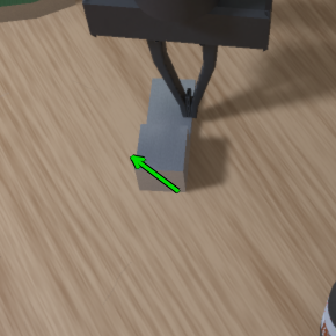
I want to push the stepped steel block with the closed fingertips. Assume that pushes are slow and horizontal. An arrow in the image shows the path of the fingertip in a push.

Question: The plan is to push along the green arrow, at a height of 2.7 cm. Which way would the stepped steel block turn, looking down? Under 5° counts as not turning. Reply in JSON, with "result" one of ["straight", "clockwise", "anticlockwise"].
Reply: {"result": "clockwise"}
